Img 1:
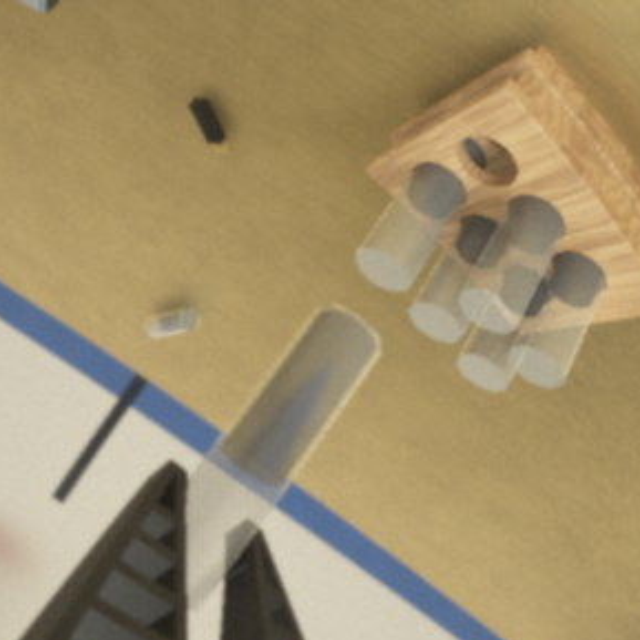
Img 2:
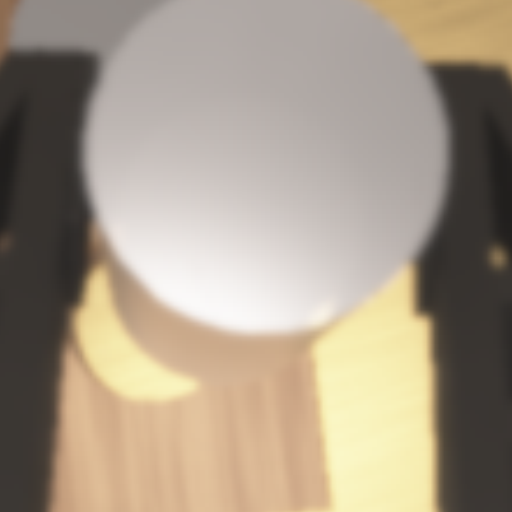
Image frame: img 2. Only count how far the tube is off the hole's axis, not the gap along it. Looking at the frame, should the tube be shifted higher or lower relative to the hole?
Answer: Higher

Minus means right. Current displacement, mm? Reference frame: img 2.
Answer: -9.1 mm

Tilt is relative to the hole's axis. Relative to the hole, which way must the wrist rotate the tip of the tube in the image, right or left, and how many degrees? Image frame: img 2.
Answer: Right, 2 degrees

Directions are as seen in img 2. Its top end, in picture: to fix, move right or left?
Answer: left
